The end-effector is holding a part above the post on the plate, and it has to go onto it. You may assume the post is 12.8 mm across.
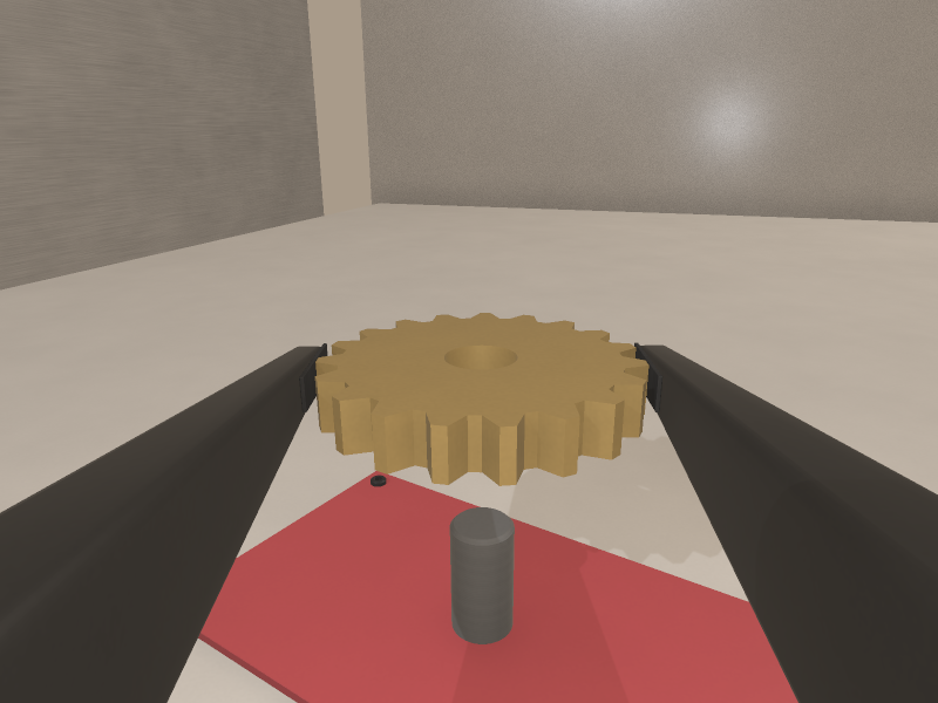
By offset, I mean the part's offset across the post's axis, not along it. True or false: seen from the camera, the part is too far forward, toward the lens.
True
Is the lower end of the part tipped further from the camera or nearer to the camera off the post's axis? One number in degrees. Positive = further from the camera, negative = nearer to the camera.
0.0
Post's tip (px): (482, 522)
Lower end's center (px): (480, 404)
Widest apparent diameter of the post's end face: 57 px
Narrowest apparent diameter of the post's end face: 32 px
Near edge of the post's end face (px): (482, 539)
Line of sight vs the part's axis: 66.5°
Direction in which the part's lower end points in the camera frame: [0.01, 0.95, 0.32]
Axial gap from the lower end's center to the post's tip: 26.5 mm
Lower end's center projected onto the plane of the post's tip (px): (481, 529)
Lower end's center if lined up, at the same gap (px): (481, 399)
